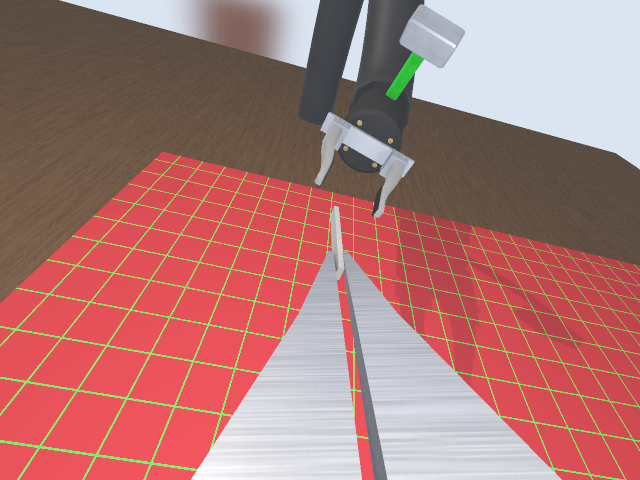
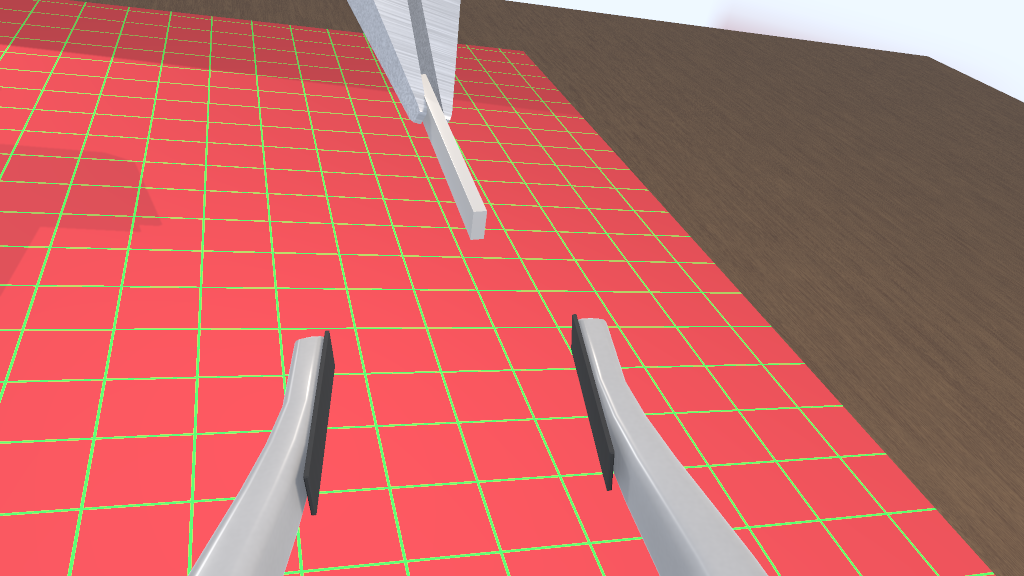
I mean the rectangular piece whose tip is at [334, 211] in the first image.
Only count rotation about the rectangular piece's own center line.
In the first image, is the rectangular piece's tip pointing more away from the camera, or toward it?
away
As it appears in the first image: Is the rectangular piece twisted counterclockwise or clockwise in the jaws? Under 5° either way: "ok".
clockwise
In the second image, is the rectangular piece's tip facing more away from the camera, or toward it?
toward
